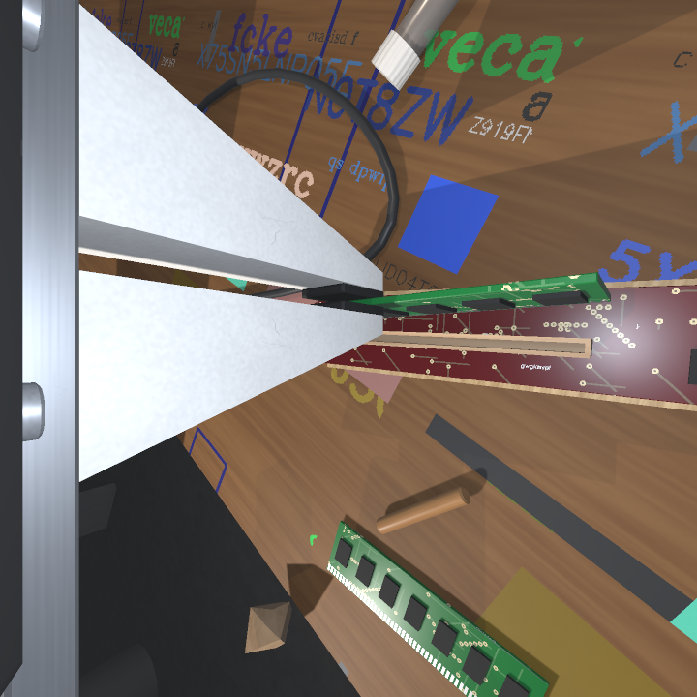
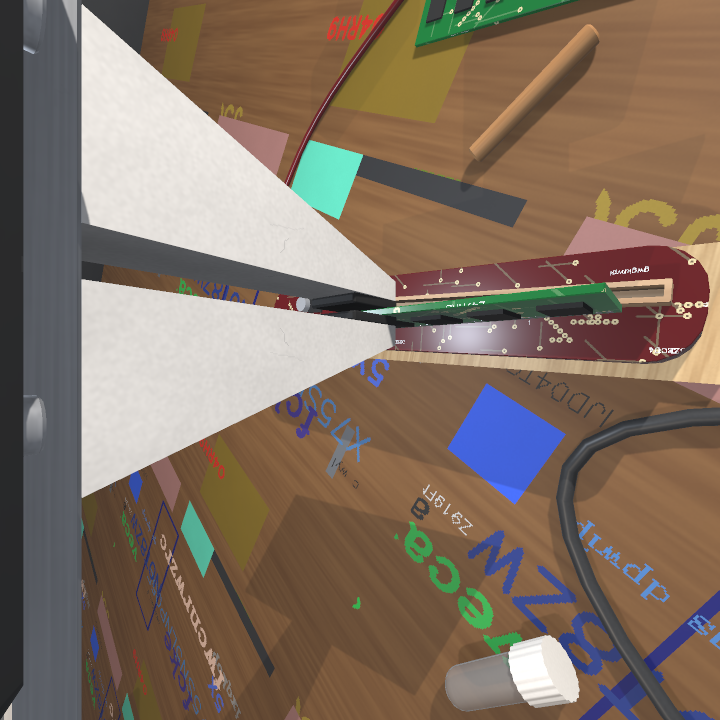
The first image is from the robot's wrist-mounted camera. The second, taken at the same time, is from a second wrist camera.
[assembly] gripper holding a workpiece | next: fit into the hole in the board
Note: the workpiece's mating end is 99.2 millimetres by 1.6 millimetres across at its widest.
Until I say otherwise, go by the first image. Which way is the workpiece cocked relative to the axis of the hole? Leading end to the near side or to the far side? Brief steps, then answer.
Leading end at (412, 313)
10 mm back along its center line: (395, 310)
If it were straight, that would be at (396, 311)
The difference has a component of 1.3 px to the far side
At about 3.03 px/mm, that's 1.3 / 3.03 = 0.4 mm
Its tail end leans asin(0.4 / 10) = 2° that way, so its leading end points to the near side
Answer: near side

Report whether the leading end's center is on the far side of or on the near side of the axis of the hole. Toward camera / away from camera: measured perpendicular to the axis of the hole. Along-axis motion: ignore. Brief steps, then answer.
The first image: leading end at (412, 313), hole at (412, 339)
The second image: leading end at (421, 324), hole at (458, 300)
Let g be the gap along the axis, d the offset away from the first image's camera, and s the offset downward in the first image
s ≈ -8.7 mm
In the first image it looks 0.0 mm out along the axis: 0.45 g + 0.89 d + 0.07 s = 0.0
In the second image it looks 8.0 mm out along the axis: 0.47 g - 0.85 d + 0.24 s = 8.0
Solving: g = 11.9 mm, d = -5.3 mm
Answer: near side

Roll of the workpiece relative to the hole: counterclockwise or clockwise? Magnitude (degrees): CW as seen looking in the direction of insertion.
counterclockwise, 4°

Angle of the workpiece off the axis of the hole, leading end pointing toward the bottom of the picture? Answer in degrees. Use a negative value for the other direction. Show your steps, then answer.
Leading end at (412, 313)
10 mm back along its center line: (395, 310)
If it were straight, that would be at (396, 311)
The difference has a component of 0.5 px toward the top of the picture
At about 3.46 px/mm, that's 0.5 / 3.46 = 0.1 mm
Its tail end leans asin(0.1 / 10) = 1° that way, so its leading end points toward the bottom of the picture
Answer: 1
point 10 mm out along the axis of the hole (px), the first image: (398, 339)
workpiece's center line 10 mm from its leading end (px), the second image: (403, 321)
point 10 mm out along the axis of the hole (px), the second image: (443, 296)
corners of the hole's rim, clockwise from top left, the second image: (347, 303), (655, 284), (654, 296), (347, 309)
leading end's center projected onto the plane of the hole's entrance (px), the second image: (440, 327)
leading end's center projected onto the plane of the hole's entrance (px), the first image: (428, 315)
